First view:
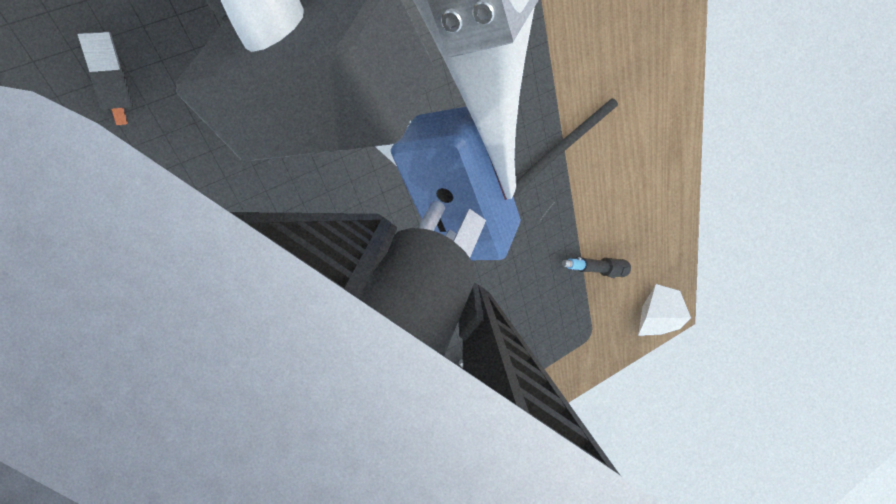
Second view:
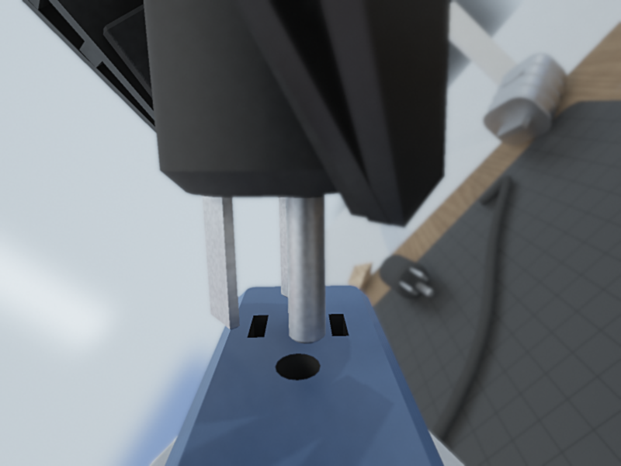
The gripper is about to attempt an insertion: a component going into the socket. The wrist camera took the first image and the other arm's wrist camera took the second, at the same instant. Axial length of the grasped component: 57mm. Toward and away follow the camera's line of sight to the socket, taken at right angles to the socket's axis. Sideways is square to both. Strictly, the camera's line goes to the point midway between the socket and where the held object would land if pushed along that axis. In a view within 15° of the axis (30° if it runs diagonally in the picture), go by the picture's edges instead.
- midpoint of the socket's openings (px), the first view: (450, 210)
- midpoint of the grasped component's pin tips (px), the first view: (453, 216)
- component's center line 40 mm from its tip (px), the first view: (404, 313)
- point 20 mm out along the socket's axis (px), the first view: (427, 251)
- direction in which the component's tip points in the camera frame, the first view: [0.33, -0.70, 0.64]
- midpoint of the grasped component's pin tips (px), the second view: (281, 321)
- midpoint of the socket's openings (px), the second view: (298, 342)
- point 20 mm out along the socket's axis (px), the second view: (296, 205)
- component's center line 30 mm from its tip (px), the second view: (275, 100)
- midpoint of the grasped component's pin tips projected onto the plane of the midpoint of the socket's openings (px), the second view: (282, 342)
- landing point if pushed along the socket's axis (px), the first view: (457, 209)

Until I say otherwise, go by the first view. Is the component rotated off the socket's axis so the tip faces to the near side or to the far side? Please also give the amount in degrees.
near side, 1°

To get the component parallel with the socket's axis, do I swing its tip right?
yes

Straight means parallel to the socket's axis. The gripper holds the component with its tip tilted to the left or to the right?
The tip is tilted to the left.

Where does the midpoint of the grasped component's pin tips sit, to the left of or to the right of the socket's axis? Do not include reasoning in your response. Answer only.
right

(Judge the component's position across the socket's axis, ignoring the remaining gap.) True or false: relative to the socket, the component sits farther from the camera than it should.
False

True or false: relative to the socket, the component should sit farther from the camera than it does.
True

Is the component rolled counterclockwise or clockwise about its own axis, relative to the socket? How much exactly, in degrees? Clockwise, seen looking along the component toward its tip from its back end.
counterclockwise, 38°
